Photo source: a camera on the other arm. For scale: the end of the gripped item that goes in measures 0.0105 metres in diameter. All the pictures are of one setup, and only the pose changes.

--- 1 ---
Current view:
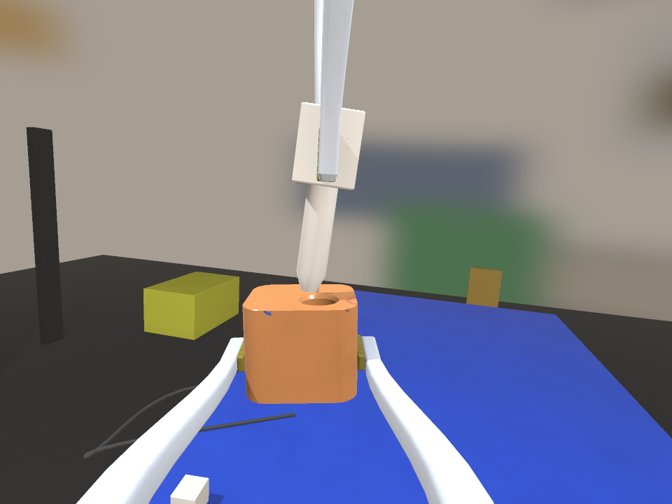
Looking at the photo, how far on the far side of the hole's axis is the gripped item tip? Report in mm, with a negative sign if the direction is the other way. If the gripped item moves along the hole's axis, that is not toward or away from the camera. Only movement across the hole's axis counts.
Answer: 2.7

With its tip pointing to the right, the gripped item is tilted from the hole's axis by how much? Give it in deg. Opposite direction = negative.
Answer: -8
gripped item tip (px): (308, 290)
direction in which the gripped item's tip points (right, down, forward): [-0.14, 0.98, 0.14]

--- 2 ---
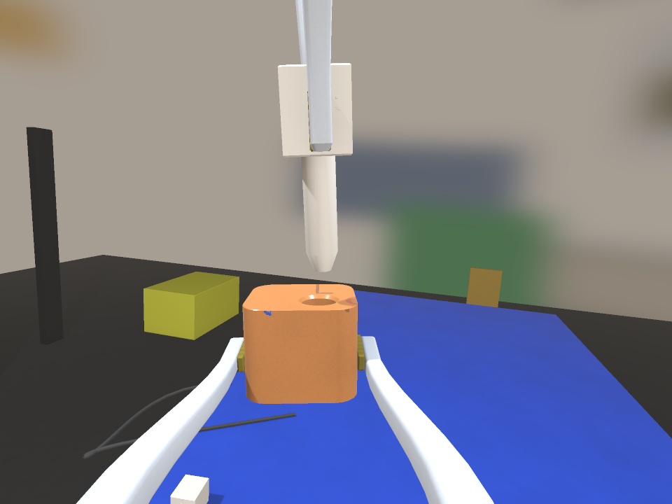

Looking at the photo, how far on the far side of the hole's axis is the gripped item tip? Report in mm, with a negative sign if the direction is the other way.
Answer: -5.3

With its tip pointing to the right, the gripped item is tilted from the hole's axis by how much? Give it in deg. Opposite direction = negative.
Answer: 2
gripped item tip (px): (322, 269)
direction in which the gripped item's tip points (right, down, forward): [0.03, 0.97, 0.24]
